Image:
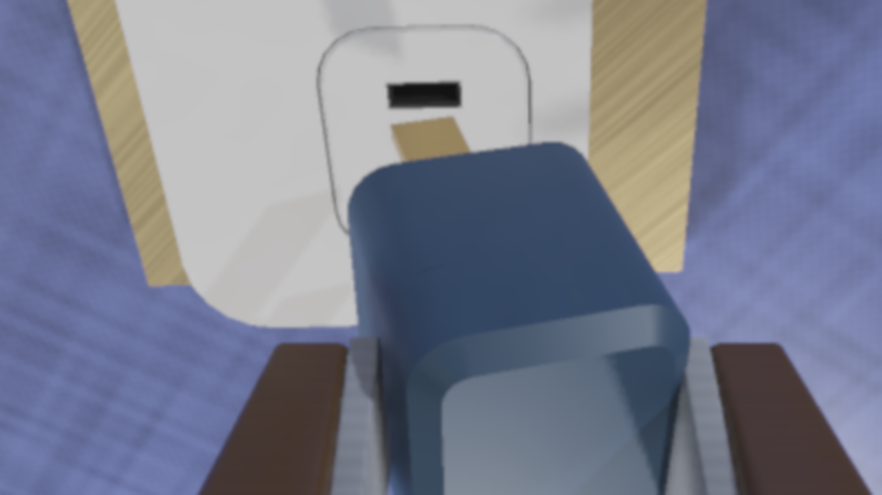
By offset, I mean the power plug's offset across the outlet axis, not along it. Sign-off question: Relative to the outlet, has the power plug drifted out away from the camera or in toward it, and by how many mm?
In toward the camera, 2.3 mm

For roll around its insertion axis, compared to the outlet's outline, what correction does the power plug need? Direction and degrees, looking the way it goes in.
Counterclockwise 2°

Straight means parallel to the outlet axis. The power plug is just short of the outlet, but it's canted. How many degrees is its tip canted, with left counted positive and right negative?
+15°

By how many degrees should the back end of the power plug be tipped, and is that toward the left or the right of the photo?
15°, toward the left.
